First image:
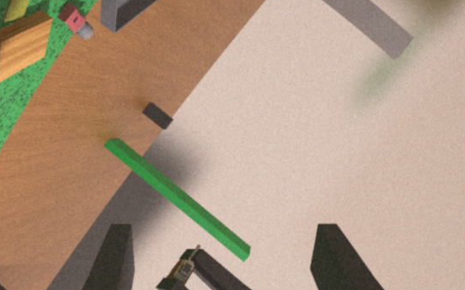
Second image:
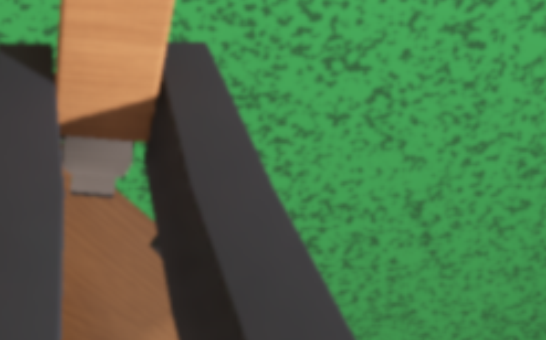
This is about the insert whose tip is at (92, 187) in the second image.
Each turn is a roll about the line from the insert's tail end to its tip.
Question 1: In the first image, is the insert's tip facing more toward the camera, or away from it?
Toward

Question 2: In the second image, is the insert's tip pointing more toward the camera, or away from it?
Away
